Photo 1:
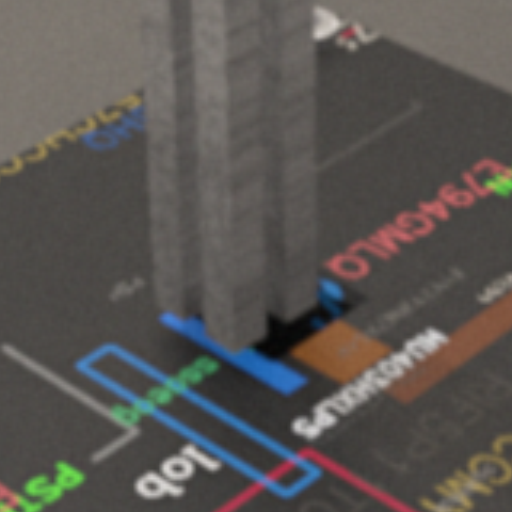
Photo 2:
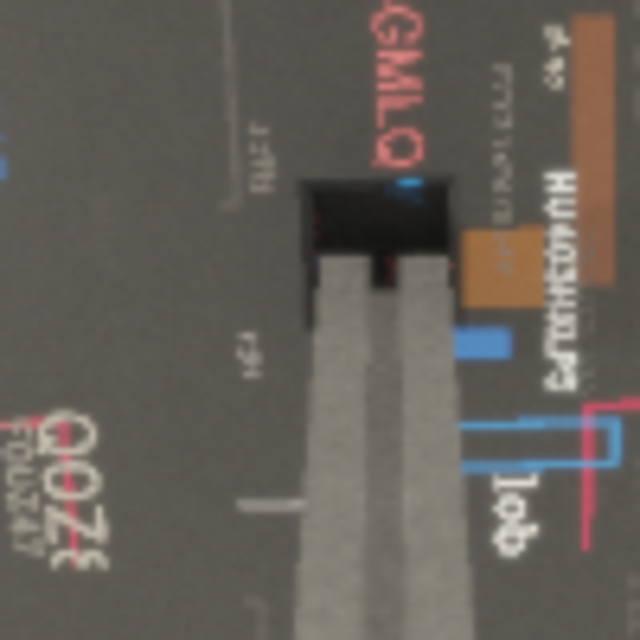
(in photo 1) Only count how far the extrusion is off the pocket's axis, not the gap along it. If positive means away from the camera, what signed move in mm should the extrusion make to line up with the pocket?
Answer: +3 mm
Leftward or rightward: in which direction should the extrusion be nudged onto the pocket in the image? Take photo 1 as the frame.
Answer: Rightward
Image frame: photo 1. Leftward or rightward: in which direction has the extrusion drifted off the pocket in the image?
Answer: Leftward
